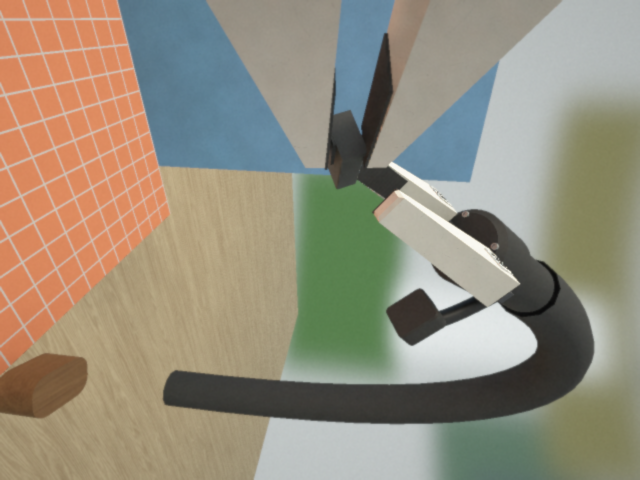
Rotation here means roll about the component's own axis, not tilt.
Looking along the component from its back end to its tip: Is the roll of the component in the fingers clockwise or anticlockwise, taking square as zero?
anticlockwise
